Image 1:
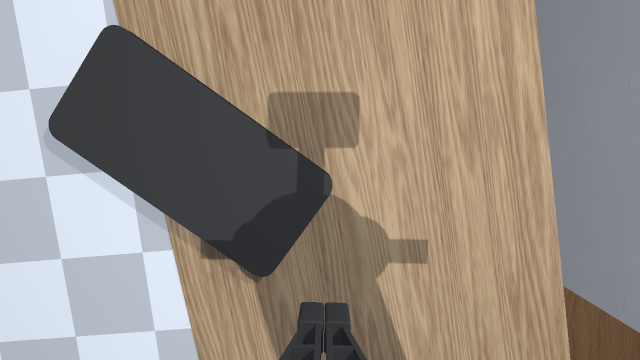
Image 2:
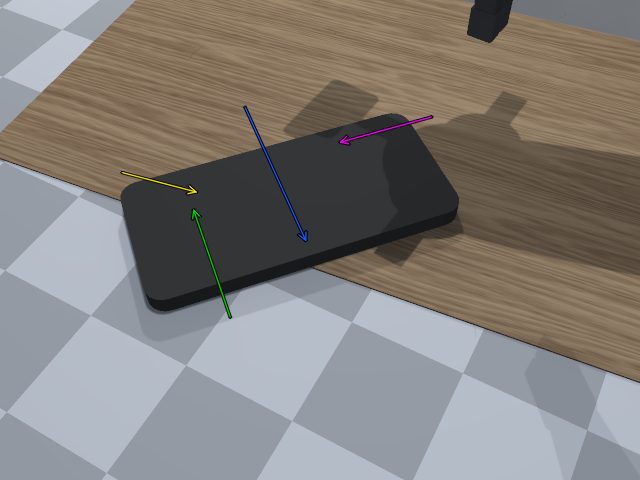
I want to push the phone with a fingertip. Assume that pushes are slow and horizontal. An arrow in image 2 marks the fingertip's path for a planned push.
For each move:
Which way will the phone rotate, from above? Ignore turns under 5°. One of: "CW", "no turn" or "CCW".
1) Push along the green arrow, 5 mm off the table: CW
